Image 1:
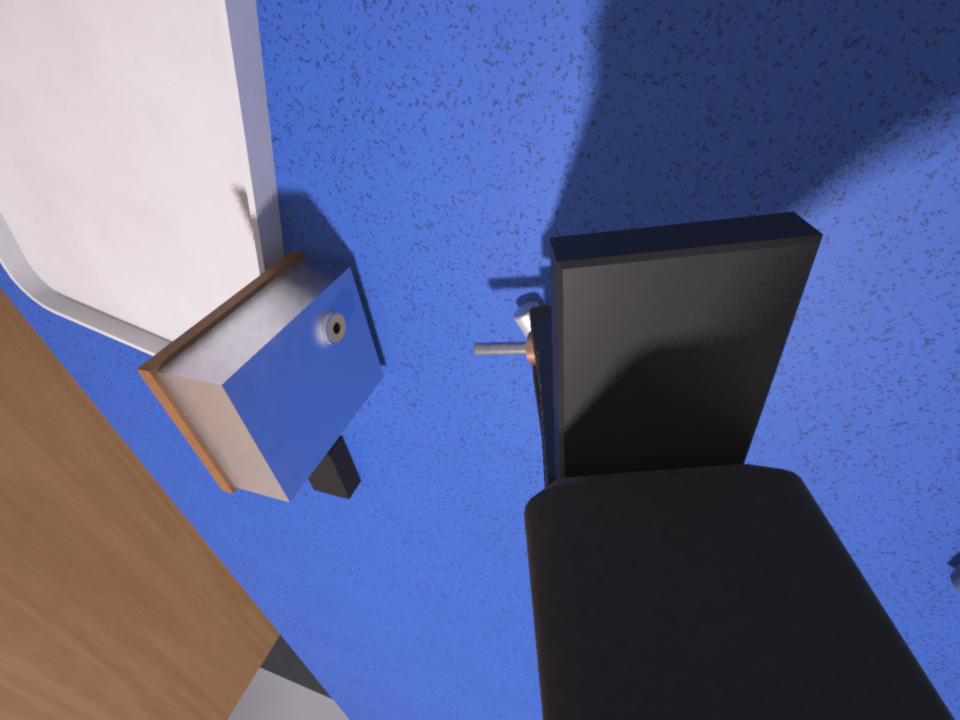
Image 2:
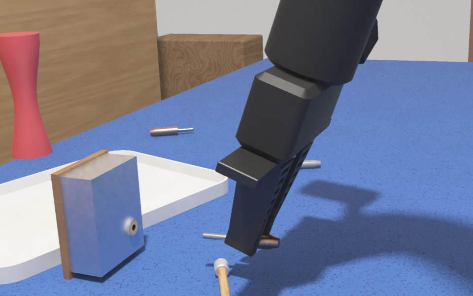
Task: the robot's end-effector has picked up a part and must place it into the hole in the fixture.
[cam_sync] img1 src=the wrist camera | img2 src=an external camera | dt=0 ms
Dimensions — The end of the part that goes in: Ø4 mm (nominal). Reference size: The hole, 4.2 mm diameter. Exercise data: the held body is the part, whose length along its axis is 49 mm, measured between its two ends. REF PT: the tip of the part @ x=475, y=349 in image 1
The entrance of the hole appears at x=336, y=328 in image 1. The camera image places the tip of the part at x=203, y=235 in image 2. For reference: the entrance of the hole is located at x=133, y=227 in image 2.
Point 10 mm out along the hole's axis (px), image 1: x=361, y=331
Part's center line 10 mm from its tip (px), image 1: x=505, y=348
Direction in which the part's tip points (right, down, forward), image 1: [-0.91, 0.01, 0.41]
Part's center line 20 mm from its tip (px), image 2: x=233, y=238
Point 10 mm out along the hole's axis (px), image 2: x=146, y=229
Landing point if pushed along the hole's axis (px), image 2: x=133, y=225
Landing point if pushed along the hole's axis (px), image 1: x=334, y=330

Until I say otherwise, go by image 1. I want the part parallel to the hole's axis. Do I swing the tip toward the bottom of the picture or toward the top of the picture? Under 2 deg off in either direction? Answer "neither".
Up

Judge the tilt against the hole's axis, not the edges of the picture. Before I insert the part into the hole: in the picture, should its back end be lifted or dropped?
Dropped

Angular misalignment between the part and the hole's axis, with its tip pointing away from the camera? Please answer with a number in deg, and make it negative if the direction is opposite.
5

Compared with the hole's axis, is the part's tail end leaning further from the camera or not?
No

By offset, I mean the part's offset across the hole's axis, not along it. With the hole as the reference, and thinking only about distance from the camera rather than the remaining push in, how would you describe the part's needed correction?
Further from the camera

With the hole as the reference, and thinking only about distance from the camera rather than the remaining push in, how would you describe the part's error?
Closer to the camera than the target

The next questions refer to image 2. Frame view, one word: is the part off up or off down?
up

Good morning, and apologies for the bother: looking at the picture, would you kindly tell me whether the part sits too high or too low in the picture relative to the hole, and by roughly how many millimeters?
Too high, by 1 mm

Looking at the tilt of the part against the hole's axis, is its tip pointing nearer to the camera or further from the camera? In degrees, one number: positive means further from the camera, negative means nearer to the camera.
-9

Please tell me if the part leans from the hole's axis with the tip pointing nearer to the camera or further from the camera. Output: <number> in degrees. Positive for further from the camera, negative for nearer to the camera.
-9

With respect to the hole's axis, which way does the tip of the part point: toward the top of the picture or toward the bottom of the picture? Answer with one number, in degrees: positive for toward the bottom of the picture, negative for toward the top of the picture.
2

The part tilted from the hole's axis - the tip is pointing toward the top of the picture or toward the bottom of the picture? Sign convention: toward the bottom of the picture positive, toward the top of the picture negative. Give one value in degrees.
2
